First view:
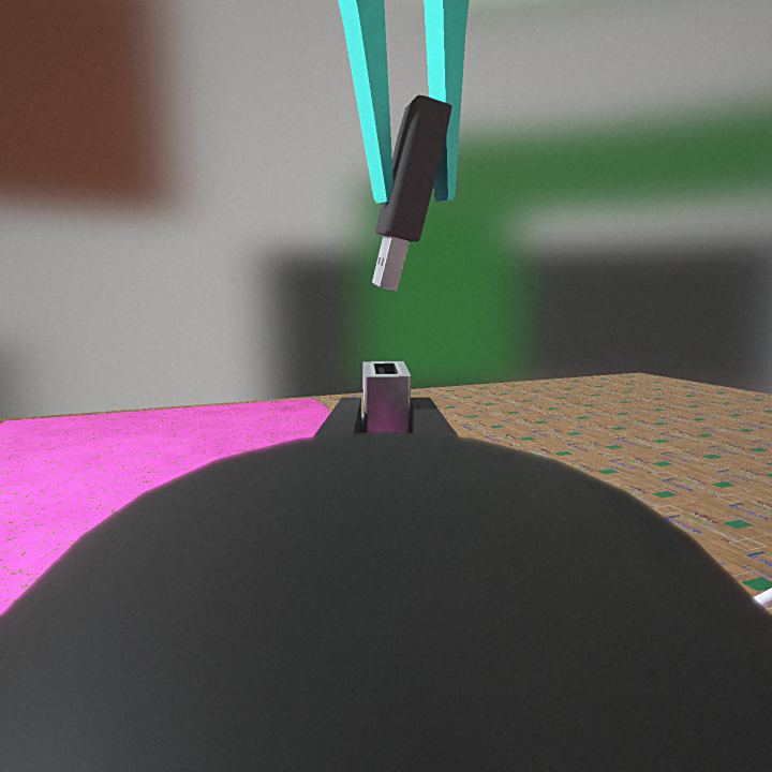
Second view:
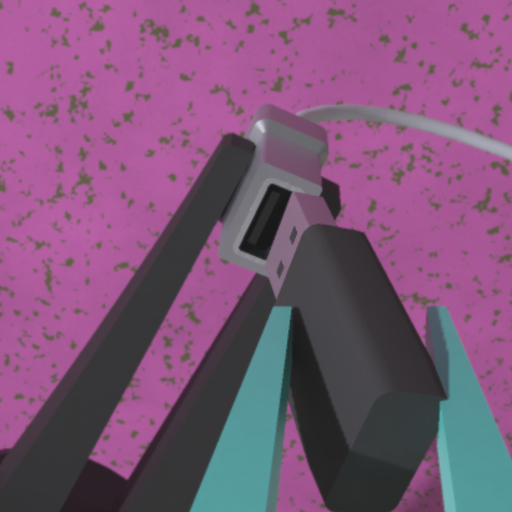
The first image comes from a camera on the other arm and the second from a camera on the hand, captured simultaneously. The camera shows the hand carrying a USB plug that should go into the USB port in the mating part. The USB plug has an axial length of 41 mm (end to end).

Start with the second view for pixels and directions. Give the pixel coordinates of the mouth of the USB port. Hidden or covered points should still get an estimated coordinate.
[268, 222]
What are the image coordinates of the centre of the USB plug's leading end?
[293, 231]
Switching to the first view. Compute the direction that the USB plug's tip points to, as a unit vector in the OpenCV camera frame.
[-0.24, 0.95, 0.22]
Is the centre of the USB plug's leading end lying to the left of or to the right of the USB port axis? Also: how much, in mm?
0 mm
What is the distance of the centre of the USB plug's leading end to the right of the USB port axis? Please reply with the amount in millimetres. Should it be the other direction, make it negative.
0
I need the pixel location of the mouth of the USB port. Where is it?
[385, 368]
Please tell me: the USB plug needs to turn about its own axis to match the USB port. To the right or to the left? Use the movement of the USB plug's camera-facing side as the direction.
Left
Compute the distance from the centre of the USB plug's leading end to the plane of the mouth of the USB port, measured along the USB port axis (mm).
18 mm
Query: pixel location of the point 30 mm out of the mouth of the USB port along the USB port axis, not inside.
[385, 236]
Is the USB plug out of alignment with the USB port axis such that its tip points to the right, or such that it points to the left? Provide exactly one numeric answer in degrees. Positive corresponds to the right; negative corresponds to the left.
-14
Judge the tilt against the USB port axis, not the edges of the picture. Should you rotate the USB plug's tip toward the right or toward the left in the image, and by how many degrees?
Toward the right, 14°
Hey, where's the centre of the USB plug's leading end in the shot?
[384, 287]
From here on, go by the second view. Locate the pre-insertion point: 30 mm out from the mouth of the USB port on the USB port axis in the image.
[263, 327]
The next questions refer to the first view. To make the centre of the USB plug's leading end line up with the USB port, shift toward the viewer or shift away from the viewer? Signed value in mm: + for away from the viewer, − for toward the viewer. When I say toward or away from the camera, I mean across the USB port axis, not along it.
-9
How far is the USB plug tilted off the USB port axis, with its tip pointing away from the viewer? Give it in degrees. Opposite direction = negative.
-1
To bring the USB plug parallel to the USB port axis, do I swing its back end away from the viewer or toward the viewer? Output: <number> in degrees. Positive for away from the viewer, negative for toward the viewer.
-1
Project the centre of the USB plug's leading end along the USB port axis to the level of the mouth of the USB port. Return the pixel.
[384, 361]
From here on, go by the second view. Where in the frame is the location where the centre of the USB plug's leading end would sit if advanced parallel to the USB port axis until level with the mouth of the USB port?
[293, 176]
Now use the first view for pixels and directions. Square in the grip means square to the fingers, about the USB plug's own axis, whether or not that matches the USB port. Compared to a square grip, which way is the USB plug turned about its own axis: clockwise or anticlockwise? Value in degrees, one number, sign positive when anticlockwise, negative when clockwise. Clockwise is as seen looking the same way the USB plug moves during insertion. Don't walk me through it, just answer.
-22
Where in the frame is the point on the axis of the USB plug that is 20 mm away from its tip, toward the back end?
[404, 203]
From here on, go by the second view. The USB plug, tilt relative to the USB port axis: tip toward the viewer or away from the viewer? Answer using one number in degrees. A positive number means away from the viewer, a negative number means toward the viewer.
-6
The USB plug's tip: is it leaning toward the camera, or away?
toward
